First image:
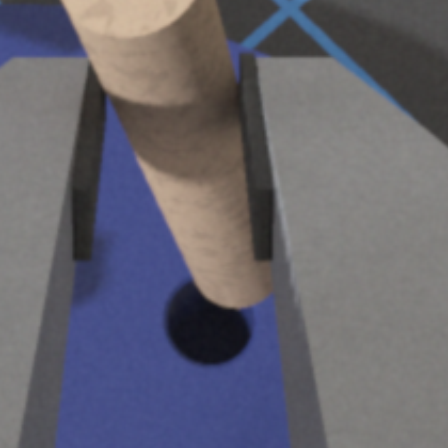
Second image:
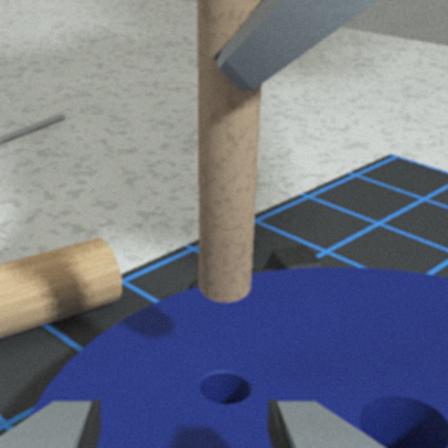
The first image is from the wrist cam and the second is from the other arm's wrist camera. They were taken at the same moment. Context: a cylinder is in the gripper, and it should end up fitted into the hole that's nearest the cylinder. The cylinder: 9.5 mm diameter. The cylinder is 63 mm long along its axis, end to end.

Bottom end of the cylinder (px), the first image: [237, 260]
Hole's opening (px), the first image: [210, 318]
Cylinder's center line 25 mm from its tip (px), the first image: [206, 174]
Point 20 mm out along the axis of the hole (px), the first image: [215, 275]
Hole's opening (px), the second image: [225, 386]
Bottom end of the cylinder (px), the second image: [224, 285]
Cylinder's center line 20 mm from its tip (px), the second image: [227, 192]
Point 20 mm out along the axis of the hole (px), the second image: [230, 300]
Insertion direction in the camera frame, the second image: [-0.02, 0.83, 0.56]
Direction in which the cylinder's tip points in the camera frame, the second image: [0.02, 0.74, 0.68]
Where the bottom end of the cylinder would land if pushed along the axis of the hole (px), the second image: [219, 379]
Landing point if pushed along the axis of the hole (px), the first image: [230, 309]

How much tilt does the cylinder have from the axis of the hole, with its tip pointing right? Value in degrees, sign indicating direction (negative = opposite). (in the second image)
2

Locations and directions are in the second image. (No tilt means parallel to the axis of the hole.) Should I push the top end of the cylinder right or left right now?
Right

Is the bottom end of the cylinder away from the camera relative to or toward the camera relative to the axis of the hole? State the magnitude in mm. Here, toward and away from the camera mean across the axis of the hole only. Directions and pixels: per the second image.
Away, 2 mm

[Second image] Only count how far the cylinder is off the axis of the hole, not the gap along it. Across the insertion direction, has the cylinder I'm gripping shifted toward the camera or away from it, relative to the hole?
It has shifted away from the camera.

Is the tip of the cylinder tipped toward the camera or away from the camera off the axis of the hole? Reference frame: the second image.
Away

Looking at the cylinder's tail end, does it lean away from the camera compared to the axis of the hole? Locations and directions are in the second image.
No
